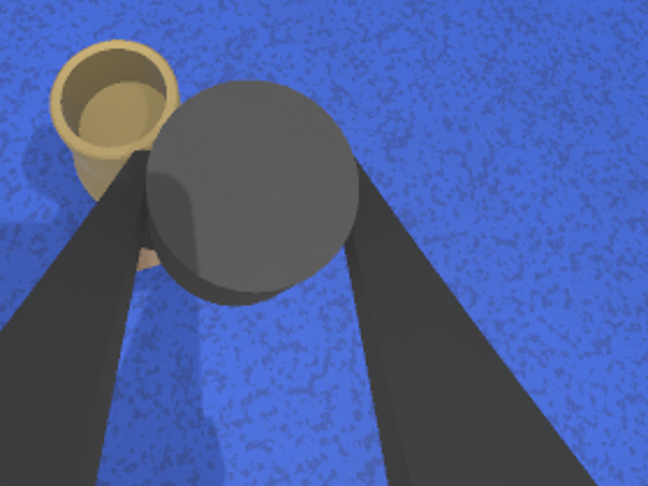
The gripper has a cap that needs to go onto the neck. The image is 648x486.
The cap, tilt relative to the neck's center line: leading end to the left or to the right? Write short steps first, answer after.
Leading end at [234, 216]
20 mm back along its center line: [247, 192]
If it were straight, that would be at [234, 189]
The difference has a component of 11.6 px to the right
At about 6.44 px/mm, that's 11.6 / 6.44 = 1.8 mm
Its tail end leans asin(1.8 / 20) = 5° that way, so its leading end points to the left
=> Left
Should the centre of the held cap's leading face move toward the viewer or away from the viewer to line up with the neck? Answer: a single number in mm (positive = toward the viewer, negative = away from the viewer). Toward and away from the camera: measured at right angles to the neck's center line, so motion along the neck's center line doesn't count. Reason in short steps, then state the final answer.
Leading end at [234, 216], neck at [113, 96]
Gap along the axis ≈ 1.7 mm
Pushed straight on, it lands at [234, 218]
Its miss has a component of 151.5 px toward the viewer
Scale that way ≈ 5.04 px/mm
Offset = 151.5 / 5.04 = 30.1 mm
=> -30.1
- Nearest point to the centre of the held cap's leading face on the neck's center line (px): [112, 93]
